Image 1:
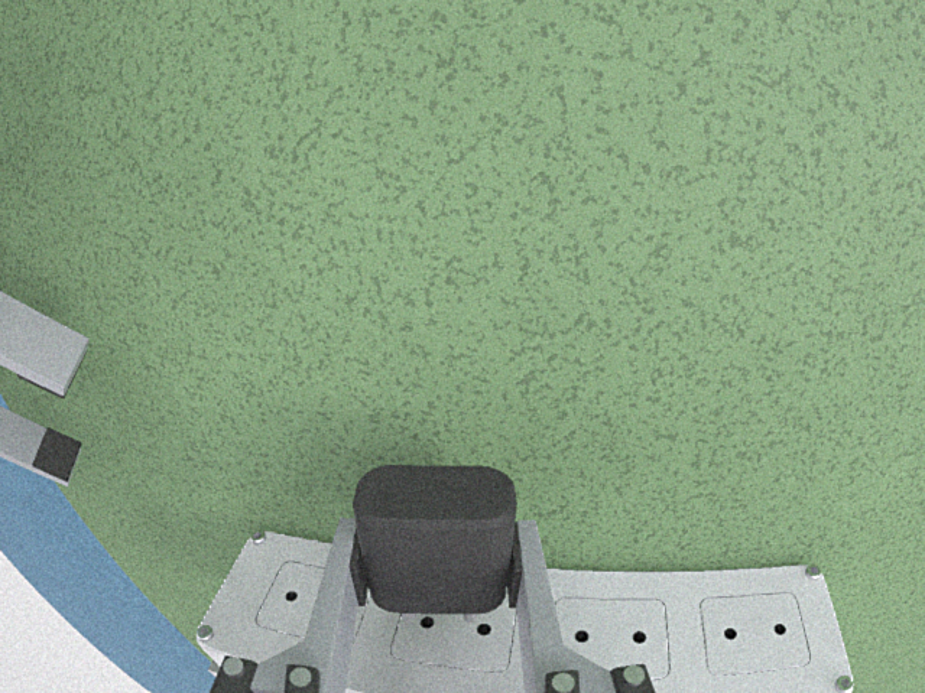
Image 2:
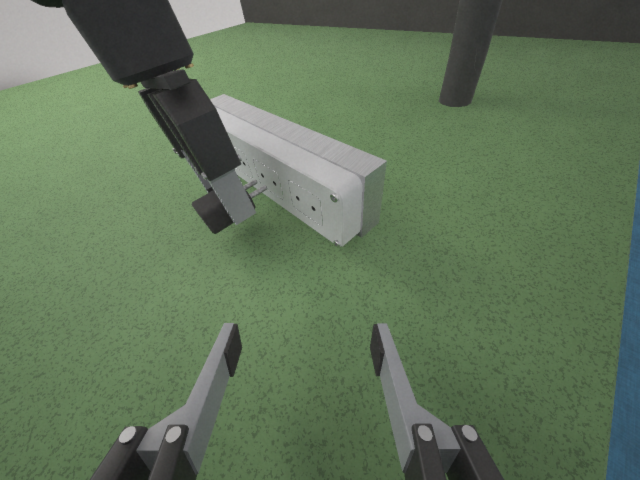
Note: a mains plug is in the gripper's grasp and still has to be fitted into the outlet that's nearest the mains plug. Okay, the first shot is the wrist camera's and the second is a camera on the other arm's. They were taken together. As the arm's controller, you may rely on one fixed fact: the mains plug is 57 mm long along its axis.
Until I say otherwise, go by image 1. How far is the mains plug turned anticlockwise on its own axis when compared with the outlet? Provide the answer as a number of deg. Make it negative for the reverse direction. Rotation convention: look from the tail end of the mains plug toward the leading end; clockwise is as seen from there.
11
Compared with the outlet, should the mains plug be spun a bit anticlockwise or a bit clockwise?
clockwise
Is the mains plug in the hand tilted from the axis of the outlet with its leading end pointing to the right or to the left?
left
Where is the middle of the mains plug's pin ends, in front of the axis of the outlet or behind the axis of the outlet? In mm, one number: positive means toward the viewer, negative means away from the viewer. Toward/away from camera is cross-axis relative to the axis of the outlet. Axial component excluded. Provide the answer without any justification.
1.0
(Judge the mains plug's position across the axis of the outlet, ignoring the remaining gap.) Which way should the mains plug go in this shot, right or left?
It should go right.
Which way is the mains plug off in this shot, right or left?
It's off to the left.
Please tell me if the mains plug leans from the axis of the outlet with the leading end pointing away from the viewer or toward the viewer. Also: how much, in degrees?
1 degree toward
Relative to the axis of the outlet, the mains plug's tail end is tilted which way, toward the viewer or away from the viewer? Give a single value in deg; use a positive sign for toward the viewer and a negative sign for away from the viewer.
-1
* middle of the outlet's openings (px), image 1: (455,626)
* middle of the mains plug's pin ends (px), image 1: (439,617)
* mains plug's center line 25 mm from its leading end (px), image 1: (437,571)
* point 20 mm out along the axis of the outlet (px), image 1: (450,596)
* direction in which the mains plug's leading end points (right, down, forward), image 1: [-0.01, 0.88, 0.47]
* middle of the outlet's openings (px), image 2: (268,179)
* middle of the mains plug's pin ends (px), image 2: (261,184)
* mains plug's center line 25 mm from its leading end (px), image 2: (236,198)
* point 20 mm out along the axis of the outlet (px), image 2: (250,190)
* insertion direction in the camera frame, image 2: [0.71, -0.56, 0.42]
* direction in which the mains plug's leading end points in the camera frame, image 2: [0.76, -0.56, 0.34]
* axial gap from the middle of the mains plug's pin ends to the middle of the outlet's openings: 10.0 mm
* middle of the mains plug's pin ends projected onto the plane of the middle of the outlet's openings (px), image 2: (270,178)
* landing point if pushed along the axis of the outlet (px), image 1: (442,631)
